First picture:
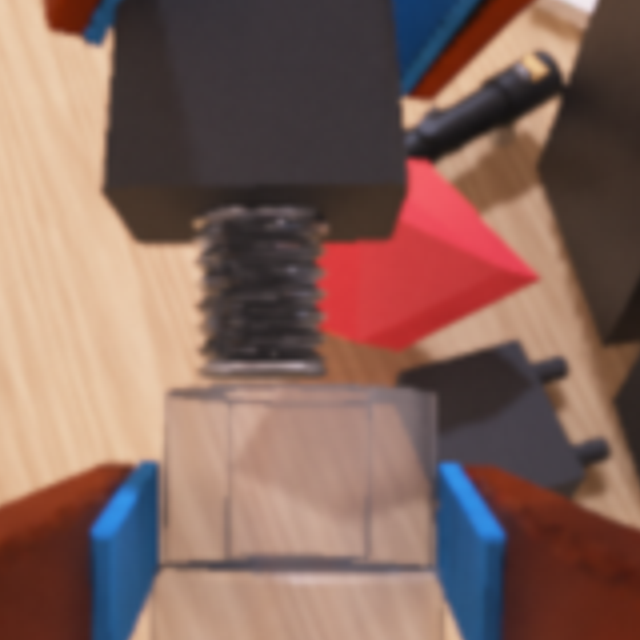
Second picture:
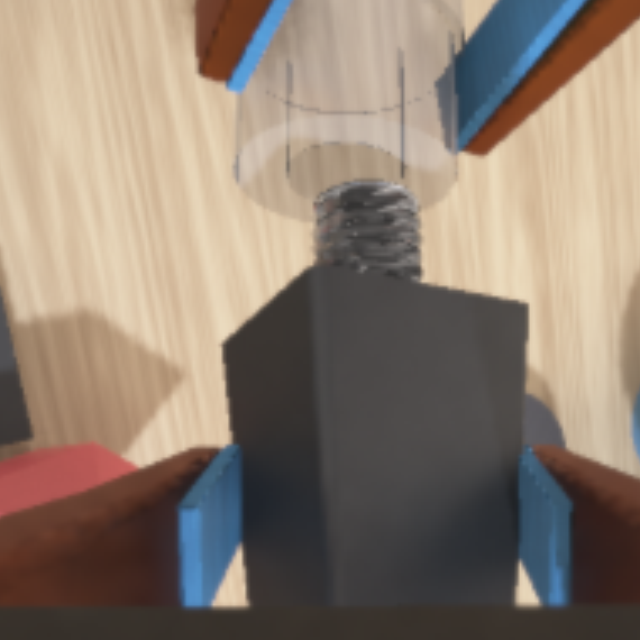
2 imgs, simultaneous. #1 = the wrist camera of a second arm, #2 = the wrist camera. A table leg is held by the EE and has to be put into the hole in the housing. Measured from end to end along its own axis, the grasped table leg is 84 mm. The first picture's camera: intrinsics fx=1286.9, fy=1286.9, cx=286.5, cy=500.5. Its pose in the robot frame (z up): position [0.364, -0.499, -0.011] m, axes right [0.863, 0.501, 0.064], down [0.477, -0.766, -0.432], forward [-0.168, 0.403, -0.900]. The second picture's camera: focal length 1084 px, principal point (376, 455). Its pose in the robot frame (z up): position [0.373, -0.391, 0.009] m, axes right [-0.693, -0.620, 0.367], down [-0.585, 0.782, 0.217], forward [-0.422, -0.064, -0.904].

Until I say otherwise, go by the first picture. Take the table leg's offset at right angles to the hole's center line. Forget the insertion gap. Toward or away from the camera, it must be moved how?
Toward the camera
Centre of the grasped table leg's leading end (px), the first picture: (262, 377)
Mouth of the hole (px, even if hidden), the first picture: (299, 395)
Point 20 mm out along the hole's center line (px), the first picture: (301, 223)
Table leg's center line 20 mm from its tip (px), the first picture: (259, 207)
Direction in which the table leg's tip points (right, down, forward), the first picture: [0.01, 1.00, 0.01]
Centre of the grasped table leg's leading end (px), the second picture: (366, 204)
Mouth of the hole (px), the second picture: (345, 176)
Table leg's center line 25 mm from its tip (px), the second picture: (371, 369)
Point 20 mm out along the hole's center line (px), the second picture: (344, 309)
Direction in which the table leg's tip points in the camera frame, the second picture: [-0.03, -0.97, 0.24]
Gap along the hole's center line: 2.3 mm
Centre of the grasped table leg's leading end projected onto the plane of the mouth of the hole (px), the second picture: (366, 190)
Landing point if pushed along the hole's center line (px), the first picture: (261, 396)
